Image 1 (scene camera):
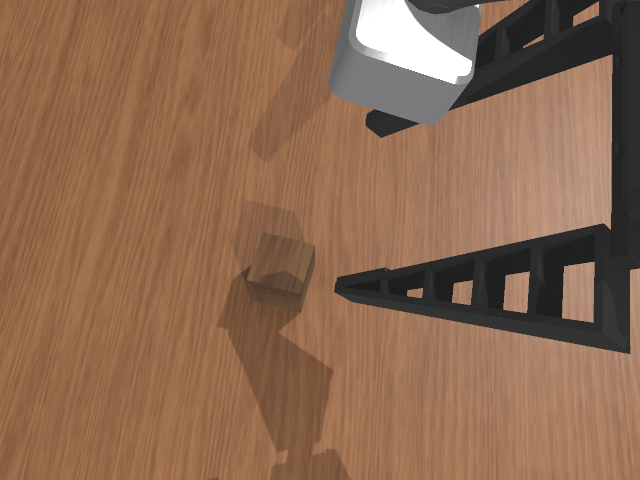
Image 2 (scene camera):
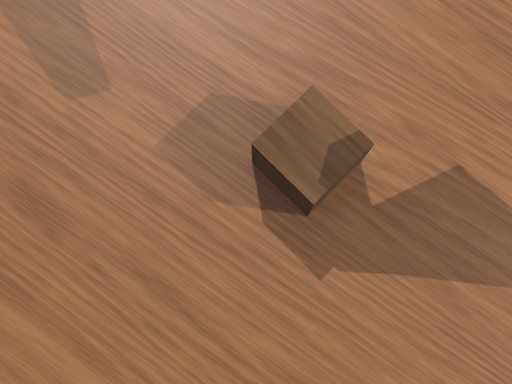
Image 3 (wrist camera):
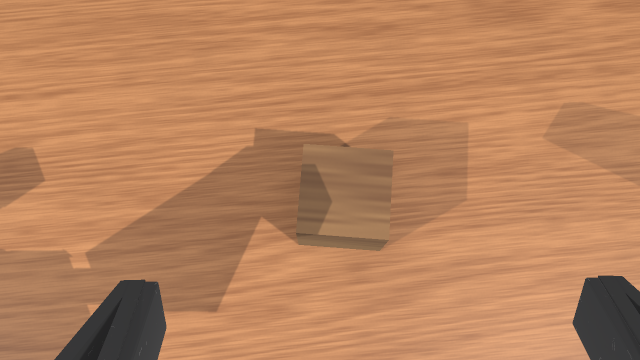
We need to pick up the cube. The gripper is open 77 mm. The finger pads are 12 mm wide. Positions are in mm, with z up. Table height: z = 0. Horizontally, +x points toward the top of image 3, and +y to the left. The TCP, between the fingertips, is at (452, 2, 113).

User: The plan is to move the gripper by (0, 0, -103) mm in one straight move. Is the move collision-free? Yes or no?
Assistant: Yes

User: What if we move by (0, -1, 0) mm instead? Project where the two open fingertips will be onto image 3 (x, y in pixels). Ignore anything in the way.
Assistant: (166, 303) and (580, 299)
